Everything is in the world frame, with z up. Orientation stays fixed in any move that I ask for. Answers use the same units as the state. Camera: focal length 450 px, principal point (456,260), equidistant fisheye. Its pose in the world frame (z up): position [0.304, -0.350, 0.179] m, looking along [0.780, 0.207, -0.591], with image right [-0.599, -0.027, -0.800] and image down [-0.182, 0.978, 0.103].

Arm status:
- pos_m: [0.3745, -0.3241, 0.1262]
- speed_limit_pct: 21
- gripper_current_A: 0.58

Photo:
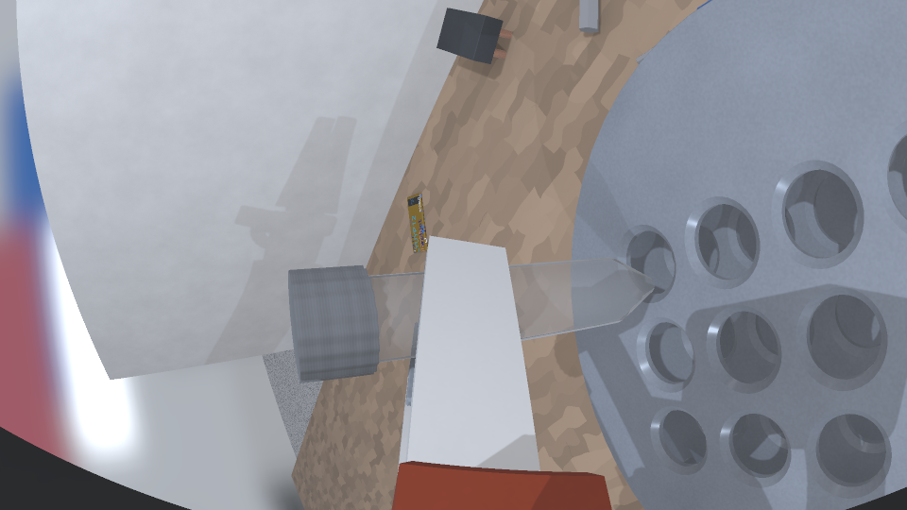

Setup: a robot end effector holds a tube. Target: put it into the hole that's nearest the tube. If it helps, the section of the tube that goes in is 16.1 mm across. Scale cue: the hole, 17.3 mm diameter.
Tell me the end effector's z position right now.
0.1262
